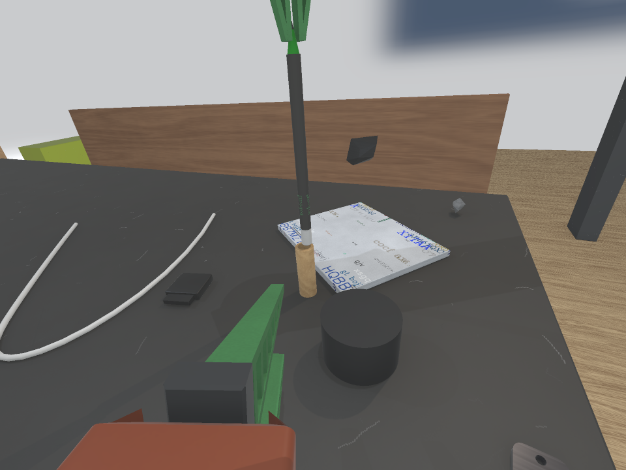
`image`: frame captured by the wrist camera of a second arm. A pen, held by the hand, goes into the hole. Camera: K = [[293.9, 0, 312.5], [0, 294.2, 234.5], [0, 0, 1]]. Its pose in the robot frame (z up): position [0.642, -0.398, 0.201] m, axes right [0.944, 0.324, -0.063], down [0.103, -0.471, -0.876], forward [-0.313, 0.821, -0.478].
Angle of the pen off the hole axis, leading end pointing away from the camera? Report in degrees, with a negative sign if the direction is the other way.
1

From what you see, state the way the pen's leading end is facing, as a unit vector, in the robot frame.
[-0.02, 0.01, -1.00]

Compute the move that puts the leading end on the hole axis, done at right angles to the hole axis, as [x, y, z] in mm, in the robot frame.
[-1.5, -2.2, 0.0]

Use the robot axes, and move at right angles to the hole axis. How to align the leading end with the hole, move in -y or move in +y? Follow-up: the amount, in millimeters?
-y, 2 mm

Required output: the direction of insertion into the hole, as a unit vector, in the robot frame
[0.00, 0.00, -1.00]

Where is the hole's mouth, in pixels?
[304, 246]

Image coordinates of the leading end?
[306, 243]

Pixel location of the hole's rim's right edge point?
[310, 245]

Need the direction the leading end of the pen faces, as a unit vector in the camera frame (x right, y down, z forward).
[0.05, 0.87, 0.49]

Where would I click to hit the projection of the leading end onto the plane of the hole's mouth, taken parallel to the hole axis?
[307, 244]

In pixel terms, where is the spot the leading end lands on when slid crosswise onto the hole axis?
[304, 244]

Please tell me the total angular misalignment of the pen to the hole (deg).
1 deg
